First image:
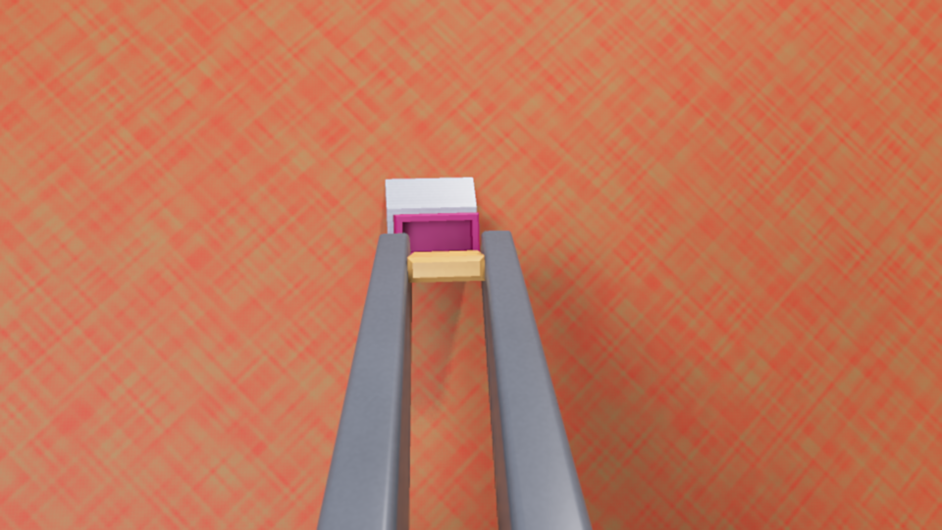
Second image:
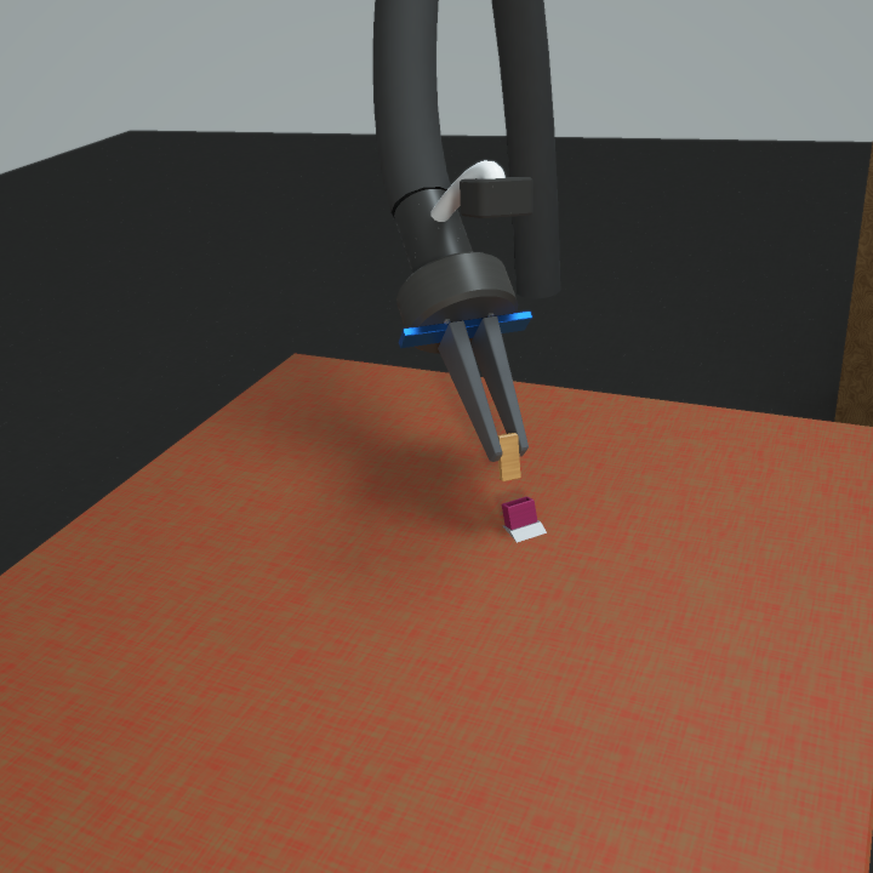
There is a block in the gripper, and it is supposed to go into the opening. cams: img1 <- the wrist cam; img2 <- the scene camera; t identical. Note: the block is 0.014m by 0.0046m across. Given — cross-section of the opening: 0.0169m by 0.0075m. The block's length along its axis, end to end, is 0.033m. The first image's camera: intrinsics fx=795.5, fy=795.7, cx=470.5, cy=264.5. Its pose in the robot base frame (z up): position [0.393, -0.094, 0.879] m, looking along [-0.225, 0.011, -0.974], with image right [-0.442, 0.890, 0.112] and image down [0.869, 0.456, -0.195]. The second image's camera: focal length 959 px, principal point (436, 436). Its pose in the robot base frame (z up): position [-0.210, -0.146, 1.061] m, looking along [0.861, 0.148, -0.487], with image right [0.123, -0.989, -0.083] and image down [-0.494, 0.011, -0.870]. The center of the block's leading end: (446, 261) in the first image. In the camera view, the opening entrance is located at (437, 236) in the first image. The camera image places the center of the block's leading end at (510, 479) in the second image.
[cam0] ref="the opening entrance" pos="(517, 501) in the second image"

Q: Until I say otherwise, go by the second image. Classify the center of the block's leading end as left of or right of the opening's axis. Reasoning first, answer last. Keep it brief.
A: Tip at (510, 479), opening at (517, 501)
Gap along the axis ≈ 15.2 mm
Pushed straight in, it lands at (513, 500)
Its miss has a component of 3.4 px left
Scale that way ≈ 1.44 px/mm
Offset = 3.4 / 1.44 = 2.4 mm
Answer: left
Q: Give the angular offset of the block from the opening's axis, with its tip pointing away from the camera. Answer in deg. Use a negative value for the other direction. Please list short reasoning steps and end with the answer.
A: If it were straight, the block would be seen about 72° from end-on
It's seen about 73° from end-on
Its back end leans 73 - 72 = 1° away from the camera, so its tip points towards the camera
Answer: -1
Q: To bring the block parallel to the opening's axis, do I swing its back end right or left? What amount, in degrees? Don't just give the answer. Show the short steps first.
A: Tip at (510, 479)
30 mm back along its center line: (507, 438)
If it were straight, that would be at (503, 438)
The difference has a component of 4.1 px right
At about 1.46 px/mm, that's 4.1 / 1.46 = 2.8 mm
Its back end leans asin(2.8 / 30) = 5° that way, so its tip points left
Answer: left, 5°
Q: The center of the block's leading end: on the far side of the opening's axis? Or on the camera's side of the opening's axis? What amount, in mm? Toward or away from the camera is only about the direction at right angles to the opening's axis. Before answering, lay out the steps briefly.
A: Tip at (510, 479), opening at (517, 501)
Gap along the axis ≈ 15.2 mm
Pushed straight in, it lands at (513, 500)
Its miss has a component of 2.2 px away from the camera
Scale that way ≈ 0.47 px/mm
Offset = 2.2 / 0.47 = 4.7 mm
Answer: far side, 4.7 mm
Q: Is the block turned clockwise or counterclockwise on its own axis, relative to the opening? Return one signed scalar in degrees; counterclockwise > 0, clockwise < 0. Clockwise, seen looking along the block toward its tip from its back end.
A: 0
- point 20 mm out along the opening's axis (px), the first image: (445, 239)
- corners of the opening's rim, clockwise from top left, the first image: (402, 221), (472, 219), (473, 250), (403, 253)
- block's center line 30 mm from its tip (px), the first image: (446, 268)
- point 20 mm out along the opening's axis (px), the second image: (513, 474)
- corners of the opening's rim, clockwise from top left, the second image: (504, 503), (526, 497), (530, 499), (508, 506)
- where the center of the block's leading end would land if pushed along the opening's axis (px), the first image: (440, 257)
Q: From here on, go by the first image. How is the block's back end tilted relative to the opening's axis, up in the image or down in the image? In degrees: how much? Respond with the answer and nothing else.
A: up, 1°
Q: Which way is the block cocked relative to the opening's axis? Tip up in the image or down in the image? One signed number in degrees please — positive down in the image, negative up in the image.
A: 1
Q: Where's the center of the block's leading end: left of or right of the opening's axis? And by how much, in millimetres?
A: right, 0.6 mm
